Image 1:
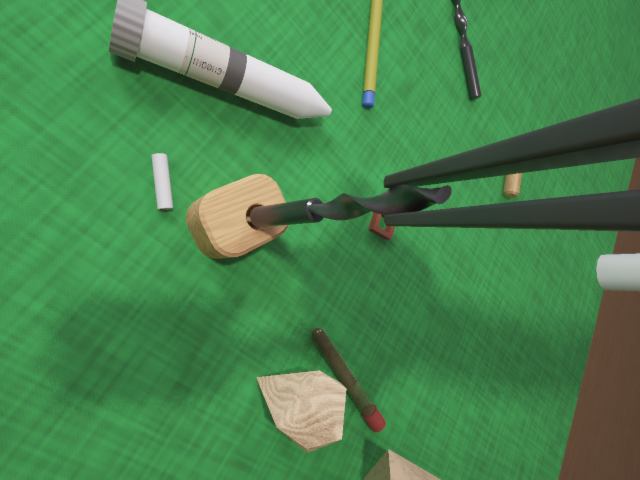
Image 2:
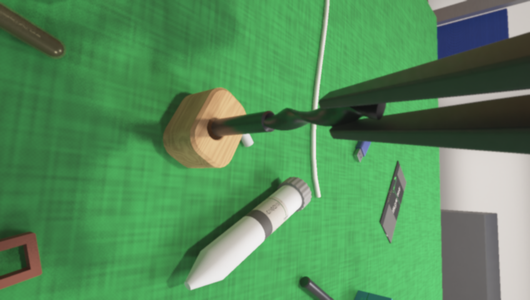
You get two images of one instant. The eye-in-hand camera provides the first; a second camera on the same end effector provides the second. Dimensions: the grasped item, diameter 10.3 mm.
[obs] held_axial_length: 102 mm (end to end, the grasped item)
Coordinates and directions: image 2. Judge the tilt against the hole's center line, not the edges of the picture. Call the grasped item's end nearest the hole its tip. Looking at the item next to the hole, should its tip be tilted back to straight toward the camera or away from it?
Its tip should be tilted back toward the camera.
